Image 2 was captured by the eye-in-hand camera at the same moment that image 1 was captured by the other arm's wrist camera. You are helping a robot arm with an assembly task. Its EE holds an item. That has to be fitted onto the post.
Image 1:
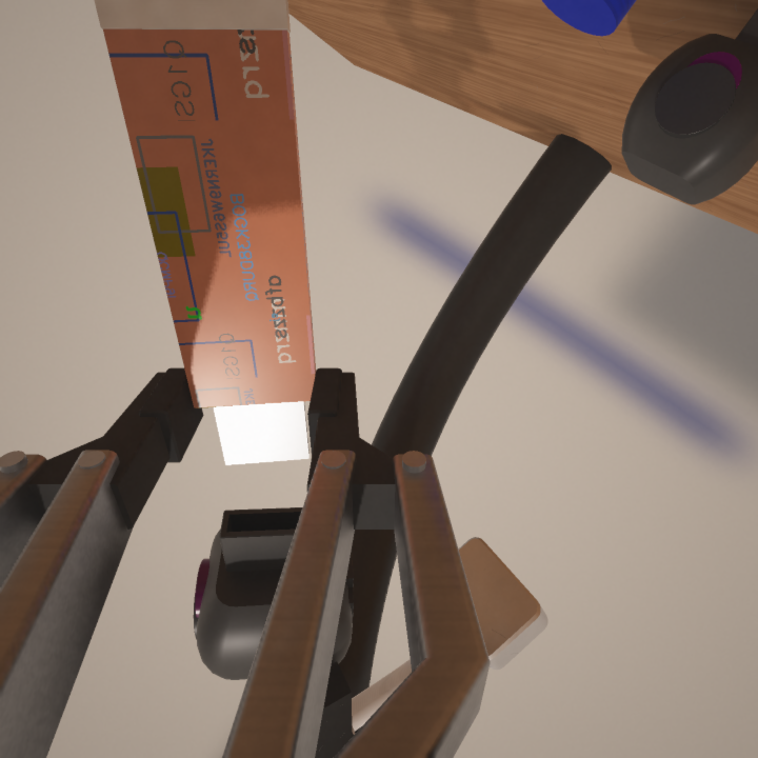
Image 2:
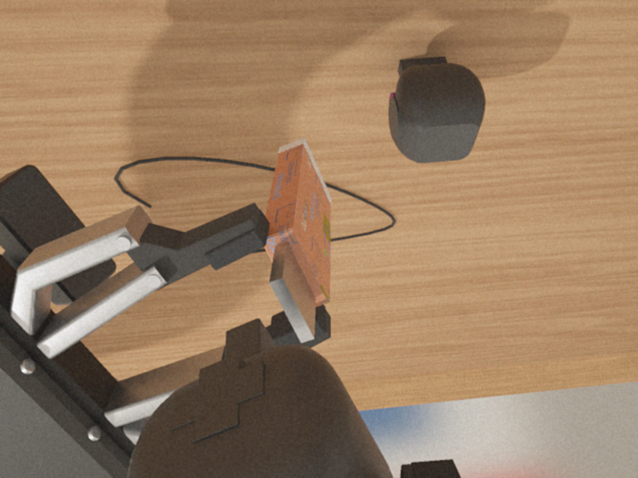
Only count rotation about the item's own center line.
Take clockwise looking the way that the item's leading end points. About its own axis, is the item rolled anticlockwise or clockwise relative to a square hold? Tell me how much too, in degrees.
Anticlockwise, 23°
